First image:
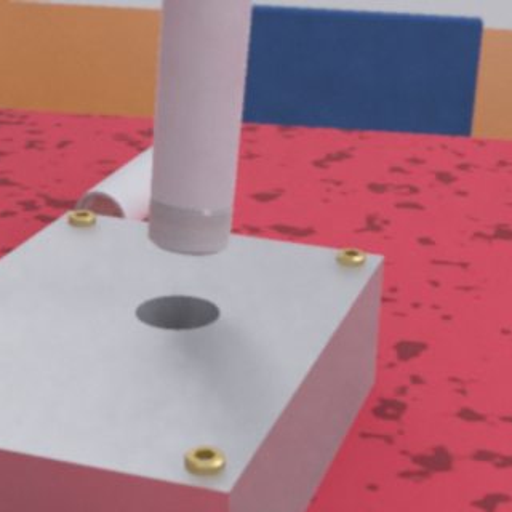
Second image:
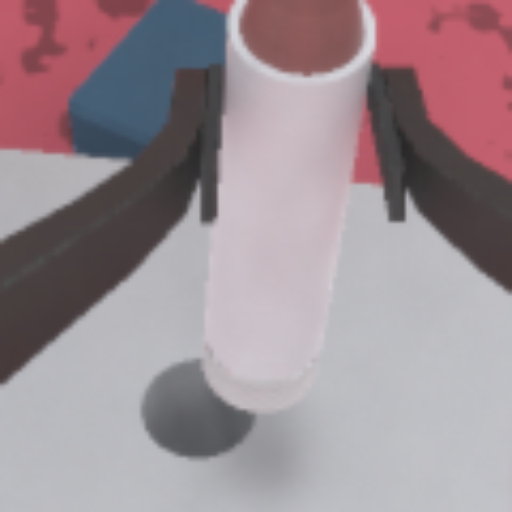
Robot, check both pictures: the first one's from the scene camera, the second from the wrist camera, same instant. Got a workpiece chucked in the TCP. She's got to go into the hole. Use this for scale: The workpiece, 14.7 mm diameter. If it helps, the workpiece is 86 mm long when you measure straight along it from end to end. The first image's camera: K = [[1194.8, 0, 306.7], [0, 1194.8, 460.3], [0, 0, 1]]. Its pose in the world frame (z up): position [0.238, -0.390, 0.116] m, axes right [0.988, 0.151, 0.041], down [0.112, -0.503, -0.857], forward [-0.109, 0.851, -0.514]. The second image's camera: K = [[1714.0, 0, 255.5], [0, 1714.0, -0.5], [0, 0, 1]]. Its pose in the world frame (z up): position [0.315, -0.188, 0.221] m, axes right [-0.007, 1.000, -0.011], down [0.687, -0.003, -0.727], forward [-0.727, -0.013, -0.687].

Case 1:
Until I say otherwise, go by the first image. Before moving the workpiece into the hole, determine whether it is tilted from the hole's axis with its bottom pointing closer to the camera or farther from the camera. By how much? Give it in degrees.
Closer, 3°
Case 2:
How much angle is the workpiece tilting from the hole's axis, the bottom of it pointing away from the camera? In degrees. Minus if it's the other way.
-3
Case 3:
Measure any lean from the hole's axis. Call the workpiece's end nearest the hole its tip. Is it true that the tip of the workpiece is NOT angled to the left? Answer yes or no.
no
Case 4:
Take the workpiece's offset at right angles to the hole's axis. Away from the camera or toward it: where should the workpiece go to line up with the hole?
Toward it
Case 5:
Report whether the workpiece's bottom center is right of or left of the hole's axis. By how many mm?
Right, 2.0 mm
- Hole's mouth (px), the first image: (177, 312)
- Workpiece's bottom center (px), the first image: (188, 244)
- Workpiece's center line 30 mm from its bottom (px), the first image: (201, 72)
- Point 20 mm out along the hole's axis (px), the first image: (176, 203)
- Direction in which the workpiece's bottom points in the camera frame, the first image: [-0.12, 0.88, 0.45]
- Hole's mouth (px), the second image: (199, 407)
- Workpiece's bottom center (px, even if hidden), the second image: (259, 364)
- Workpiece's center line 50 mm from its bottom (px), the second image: (291, 116)
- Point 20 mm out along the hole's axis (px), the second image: (193, 315)
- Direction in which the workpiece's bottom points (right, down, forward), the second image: [-0.06, 0.68, 0.73]
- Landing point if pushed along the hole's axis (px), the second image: (260, 407)
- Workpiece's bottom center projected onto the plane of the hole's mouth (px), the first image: (188, 294)
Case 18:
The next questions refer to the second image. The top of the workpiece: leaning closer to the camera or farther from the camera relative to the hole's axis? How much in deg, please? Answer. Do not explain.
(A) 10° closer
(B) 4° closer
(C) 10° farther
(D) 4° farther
B
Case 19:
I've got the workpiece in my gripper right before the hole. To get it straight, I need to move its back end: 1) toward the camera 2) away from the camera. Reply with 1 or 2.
2
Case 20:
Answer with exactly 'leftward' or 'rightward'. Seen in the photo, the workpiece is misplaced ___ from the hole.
rightward
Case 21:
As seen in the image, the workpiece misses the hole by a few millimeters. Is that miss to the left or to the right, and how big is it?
To the right, 8.0 mm
